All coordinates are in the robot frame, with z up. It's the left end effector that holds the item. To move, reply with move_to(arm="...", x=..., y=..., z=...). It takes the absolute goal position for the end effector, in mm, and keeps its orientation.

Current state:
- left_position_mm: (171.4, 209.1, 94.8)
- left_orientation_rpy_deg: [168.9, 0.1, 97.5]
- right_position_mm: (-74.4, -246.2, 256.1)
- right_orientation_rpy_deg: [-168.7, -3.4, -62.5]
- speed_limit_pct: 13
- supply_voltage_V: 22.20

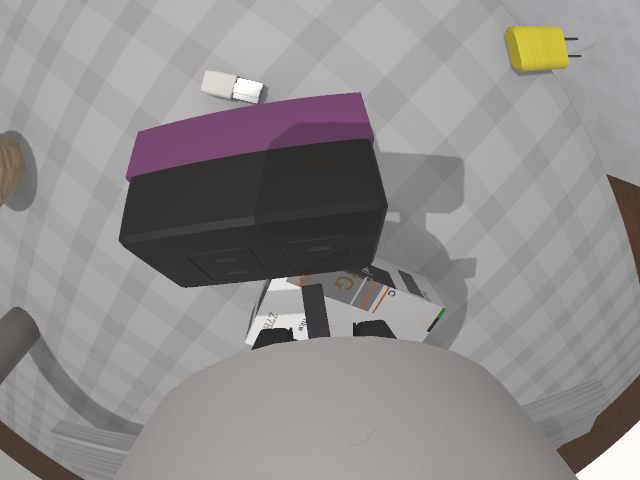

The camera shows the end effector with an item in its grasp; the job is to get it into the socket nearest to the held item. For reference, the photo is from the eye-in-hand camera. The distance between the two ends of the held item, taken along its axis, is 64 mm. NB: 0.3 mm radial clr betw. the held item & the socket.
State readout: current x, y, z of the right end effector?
(-74.4, -246.2, 256.1)

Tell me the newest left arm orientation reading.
[168.9, 0.1, 97.5]
